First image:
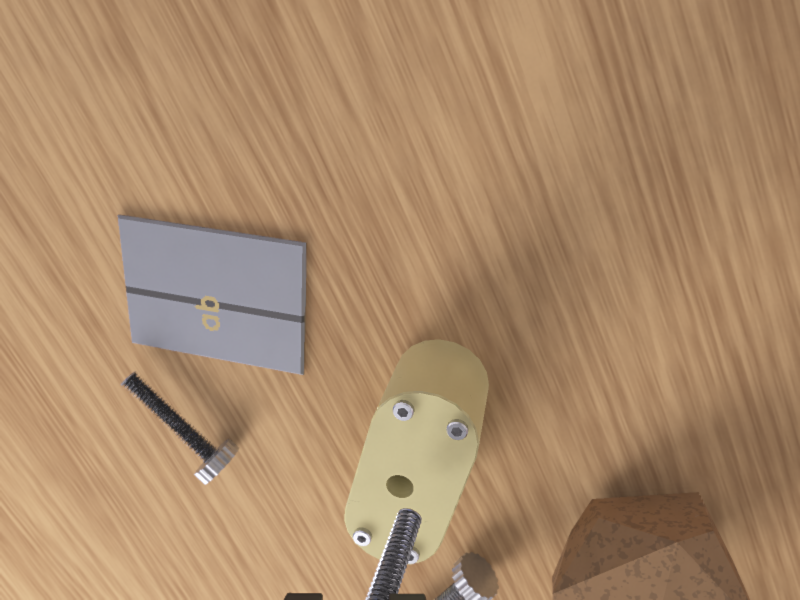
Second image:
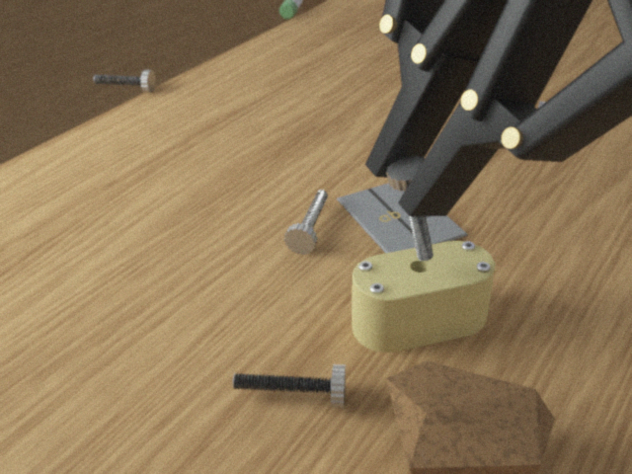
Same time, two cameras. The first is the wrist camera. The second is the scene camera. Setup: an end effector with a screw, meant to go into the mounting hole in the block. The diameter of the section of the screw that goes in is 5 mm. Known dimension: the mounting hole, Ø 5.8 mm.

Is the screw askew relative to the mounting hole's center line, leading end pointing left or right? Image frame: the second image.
right

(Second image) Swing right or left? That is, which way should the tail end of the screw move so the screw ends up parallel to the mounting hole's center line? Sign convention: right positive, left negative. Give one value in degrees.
12

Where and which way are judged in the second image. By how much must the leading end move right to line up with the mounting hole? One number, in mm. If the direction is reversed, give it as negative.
-2

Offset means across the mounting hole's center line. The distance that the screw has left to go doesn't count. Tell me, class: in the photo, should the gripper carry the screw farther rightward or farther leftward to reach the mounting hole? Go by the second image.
It should carry it farther leftward.

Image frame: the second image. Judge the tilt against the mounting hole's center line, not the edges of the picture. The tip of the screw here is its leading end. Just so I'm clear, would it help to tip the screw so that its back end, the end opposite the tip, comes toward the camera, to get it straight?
No

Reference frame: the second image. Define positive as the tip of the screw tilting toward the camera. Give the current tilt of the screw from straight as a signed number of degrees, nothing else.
-3

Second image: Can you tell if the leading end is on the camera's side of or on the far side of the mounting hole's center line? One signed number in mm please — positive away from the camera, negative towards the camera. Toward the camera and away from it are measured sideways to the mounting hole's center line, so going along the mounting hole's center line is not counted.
-3

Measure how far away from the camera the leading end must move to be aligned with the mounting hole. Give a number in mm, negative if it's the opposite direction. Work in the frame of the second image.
3

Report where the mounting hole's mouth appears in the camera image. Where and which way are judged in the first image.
(399, 486)

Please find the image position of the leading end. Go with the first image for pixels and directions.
(410, 515)

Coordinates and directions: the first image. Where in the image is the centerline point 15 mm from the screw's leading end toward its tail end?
(385, 586)

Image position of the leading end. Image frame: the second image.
(425, 256)

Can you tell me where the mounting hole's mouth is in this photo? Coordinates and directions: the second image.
(419, 266)

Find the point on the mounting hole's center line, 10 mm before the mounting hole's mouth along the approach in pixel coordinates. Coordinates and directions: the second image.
(421, 240)

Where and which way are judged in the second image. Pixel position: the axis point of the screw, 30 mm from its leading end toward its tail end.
(409, 174)

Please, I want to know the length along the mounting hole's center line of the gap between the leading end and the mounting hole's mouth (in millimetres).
7 mm

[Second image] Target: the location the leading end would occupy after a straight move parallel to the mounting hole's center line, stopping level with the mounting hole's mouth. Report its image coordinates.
(424, 273)

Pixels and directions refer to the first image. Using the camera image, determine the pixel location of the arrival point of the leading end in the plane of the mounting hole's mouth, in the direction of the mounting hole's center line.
(416, 492)

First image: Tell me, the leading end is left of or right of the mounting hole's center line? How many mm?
right, 4 mm
